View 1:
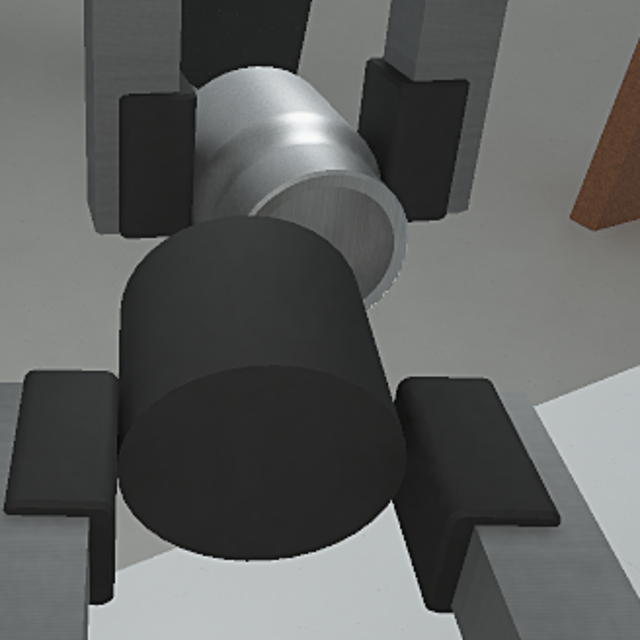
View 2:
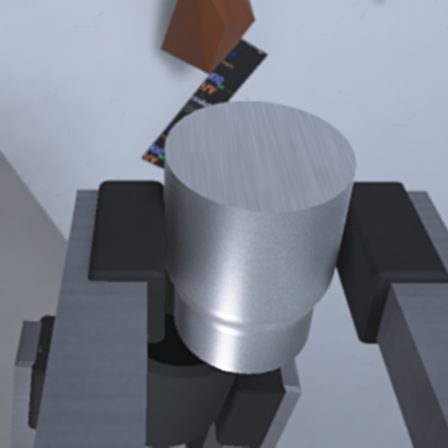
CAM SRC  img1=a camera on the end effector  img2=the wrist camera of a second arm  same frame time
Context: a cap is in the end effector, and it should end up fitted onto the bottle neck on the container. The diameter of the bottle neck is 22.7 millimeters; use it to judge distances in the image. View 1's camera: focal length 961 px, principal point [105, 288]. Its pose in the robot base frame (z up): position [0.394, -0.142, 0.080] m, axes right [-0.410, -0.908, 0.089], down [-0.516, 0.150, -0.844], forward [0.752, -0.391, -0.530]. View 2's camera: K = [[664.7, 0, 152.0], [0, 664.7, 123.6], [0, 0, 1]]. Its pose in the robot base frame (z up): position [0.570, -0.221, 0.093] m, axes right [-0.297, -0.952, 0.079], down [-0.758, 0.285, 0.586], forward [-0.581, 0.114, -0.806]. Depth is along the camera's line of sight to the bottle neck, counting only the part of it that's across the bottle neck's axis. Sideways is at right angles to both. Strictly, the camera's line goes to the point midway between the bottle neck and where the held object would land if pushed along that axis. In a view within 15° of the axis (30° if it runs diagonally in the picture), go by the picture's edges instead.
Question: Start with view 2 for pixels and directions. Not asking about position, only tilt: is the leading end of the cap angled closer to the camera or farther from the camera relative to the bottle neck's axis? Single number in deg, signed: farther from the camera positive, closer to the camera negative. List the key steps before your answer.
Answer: Leading end at [176, 302]
20 mm back along its center line: [159, 360]
If it were straight, that would be at [174, 373]
The difference has a component of 9.6 px farther from the camera
At about 4.33 px/mm, that's 9.6 / 4.33 = 2.2 mm
Its back end leans asin(2.2 / 20) = 6° that way, so its leading end points closer to the camera
So: -6
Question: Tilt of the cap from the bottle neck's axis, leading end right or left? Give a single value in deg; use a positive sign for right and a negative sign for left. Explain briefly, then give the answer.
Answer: Leading end at [176, 302]
20 mm back along its center line: [159, 360]
If it were straight, that would be at [174, 373]
The difference has a component of 16.3 px left
At about 5.06 px/mm, that's 16.3 / 5.06 = 3.2 mm
Its back end leans asin(3.2 / 20) = 9° that way, so its leading end points right
So: 9
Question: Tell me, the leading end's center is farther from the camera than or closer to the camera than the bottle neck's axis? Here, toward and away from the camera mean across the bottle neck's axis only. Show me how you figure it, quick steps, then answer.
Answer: View 2: leading end at [176, 302], bottle neck at [241, 317]
View 1: leading end at [238, 313], bottle neck at [321, 255]
Let g be the gap along the axis, d the offset away from view 2's camera, and s the offset to the right in view 2
s ≈ -11.4 mm
In view 2 it looks -0.8 mm out along the axis: 0.66 g - 0.75 d - 0.06 s = -0.8
In view 1 it looks 0.5 mm out along the axis: 0.56 g + 0.73 d + 0.4 s = 0.5
Solving: g = 3.0 mm, d = 4.6 mm
So: farther
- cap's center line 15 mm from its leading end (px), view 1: [250, 399]
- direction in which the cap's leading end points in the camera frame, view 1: [0.03, -0.61, 0.79]
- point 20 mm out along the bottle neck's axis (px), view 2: [233, 390]
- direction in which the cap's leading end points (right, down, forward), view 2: [0.15, -0.75, -0.65]
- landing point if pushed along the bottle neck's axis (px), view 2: [176, 291]
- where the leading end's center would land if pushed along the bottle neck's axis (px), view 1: [233, 301]
